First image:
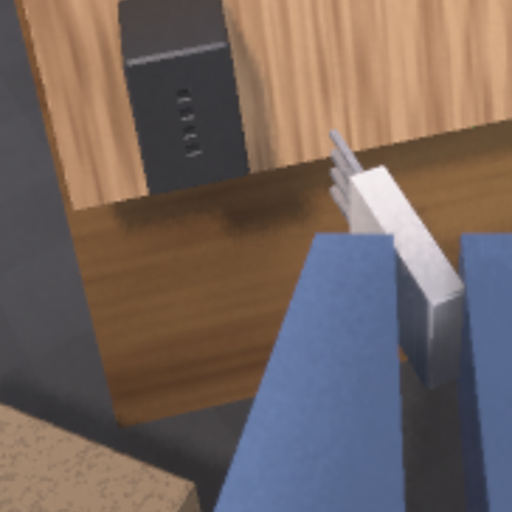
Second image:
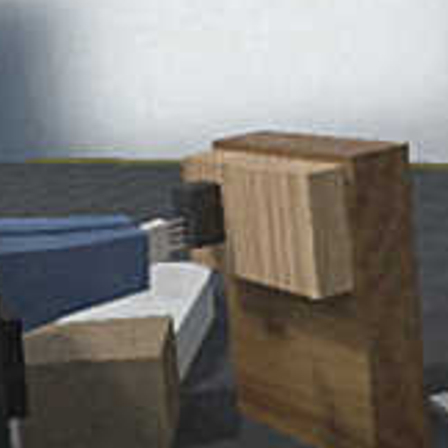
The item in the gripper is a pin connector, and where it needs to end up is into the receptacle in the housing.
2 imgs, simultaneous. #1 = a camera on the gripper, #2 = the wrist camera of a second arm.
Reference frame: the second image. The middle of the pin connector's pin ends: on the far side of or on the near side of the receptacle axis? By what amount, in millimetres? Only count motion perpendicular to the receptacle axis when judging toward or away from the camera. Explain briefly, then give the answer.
The second image: tip at x=182, y=232, receptacle at x=183, y=217
The first image: tip at x=333, y=161, receptacle at x=188, y=122
Let g be the gap along the axis, d the offset away from the second image's camera, and s the offset downward in the second image
s ≈ 4.2 mm
In the second image it looks 1.1 mm out along the axis: 0.86 g + 0.51 d = 1.1
In the first image it looks 13.9 mm across the axis (right is positive): -0.96 d + 0.27 s = 13.9
Solving: g = 9.2 mm, d = -13.3 mm
So: near side, 13.3 mm
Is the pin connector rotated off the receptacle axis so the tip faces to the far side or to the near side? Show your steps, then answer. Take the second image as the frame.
If it were straight, the pin connector would be seen about 59° from end-on
It's seen about 47° from end-on
Its tail end leans 59 - 47 = 12° to the near side, so its tip points to the far side
So: far side
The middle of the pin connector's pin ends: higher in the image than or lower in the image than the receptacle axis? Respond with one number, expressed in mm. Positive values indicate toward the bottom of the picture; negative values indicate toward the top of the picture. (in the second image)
4.2
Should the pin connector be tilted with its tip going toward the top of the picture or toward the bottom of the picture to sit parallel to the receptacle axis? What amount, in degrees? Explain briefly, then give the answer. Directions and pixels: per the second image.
Tip at x=182, y=232
10 mm back along its center line: x=158, y=241
If it were straight, that would be at x=154, y=239
The difference has a component of 2.9 px toward the bottom of the picture
At about 3.46 px/mm, that's 2.9 / 3.46 = 0.8 mm
Its tail end leans asin(0.8 / 10) = 5° that way, so its tip points toward the top of the picture
So: down, 5 degrees
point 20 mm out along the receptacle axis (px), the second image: x=127, y=230
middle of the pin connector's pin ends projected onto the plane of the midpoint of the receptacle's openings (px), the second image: x=208, y=225
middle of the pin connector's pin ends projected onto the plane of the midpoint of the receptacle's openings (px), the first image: x=316, y=102
